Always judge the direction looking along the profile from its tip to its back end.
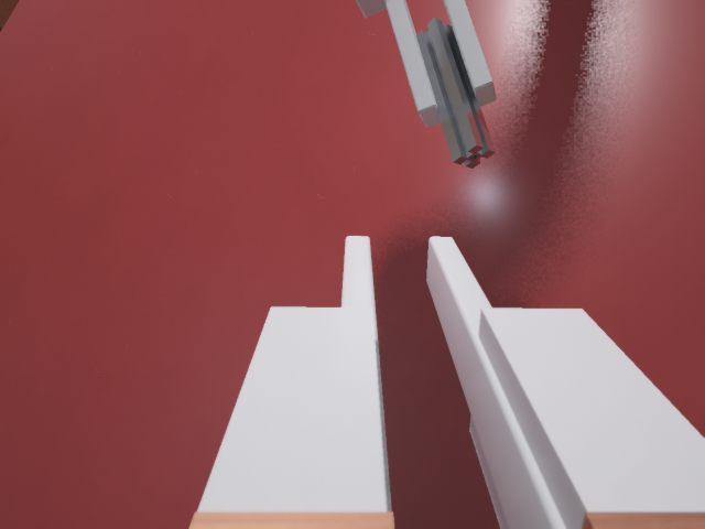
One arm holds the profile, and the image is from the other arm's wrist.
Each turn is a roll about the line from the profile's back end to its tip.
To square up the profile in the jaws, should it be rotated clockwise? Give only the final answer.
Yes
